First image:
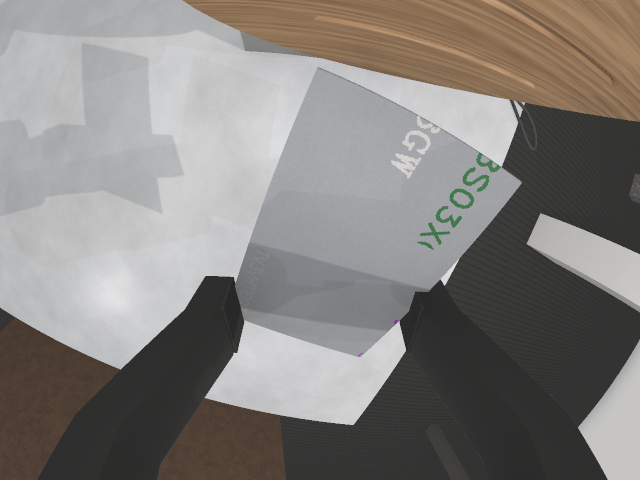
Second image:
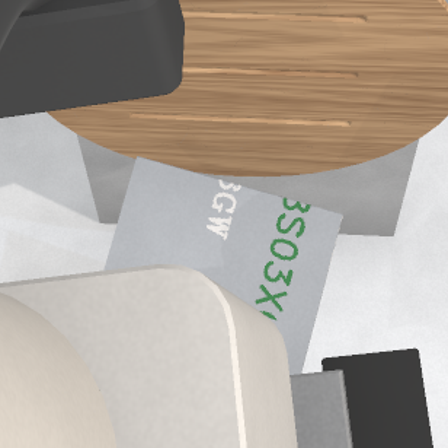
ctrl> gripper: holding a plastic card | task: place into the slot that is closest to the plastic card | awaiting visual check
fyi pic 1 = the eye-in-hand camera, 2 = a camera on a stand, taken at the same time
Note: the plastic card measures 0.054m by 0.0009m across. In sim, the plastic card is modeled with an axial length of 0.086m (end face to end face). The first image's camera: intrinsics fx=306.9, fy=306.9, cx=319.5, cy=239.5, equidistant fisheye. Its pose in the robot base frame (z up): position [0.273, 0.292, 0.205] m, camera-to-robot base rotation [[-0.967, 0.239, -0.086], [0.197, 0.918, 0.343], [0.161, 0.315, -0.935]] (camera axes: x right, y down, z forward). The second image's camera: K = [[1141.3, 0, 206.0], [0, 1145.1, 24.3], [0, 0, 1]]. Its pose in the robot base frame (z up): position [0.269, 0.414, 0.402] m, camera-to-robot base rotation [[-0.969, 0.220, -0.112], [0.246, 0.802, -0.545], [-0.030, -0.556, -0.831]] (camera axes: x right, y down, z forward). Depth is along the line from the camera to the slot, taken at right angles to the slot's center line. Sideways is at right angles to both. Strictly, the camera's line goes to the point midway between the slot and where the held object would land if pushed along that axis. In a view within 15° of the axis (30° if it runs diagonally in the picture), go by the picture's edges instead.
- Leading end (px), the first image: (435, 125)
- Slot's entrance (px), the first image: (449, 49)
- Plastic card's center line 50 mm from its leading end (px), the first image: (337, 277)
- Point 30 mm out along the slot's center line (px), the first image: (433, 189)
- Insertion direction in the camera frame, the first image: [0.11, -0.95, -0.30]
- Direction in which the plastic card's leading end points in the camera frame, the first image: [0.39, -0.70, -0.60]
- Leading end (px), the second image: (237, 184)
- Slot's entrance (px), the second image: (239, 119)
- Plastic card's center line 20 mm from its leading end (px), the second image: (215, 264)
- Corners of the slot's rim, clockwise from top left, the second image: (136, 113), (343, 122), (343, 124), (136, 116)
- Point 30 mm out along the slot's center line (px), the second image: (233, 230)
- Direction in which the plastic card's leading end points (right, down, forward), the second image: [0.27, -0.95, 0.14]
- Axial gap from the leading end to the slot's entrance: 1.6 cm
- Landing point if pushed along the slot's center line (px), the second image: (240, 125)
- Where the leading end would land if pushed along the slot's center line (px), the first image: (442, 53)

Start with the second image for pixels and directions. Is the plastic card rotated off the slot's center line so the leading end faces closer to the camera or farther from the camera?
Closer

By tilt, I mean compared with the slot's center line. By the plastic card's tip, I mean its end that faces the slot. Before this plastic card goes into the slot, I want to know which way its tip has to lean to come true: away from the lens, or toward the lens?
Away from the lens

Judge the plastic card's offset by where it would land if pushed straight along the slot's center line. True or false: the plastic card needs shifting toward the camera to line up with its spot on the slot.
True

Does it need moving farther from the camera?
No.

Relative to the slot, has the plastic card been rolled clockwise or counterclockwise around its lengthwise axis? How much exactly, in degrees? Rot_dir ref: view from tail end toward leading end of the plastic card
Counterclockwise, 10°

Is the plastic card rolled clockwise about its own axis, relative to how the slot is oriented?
No

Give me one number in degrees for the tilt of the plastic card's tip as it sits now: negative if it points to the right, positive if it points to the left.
-13°

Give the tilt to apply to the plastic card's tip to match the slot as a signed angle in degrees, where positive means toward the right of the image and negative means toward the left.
-13°
